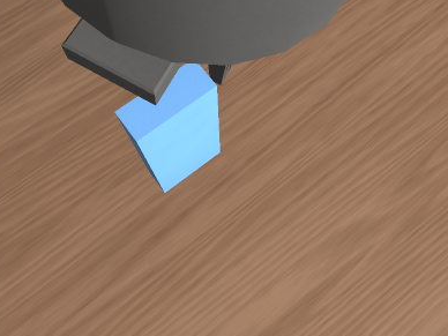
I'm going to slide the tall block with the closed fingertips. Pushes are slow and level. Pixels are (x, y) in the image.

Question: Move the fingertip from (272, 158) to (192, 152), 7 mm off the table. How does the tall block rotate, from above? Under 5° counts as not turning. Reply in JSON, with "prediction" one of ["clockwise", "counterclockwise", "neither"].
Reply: {"prediction": "counterclockwise"}
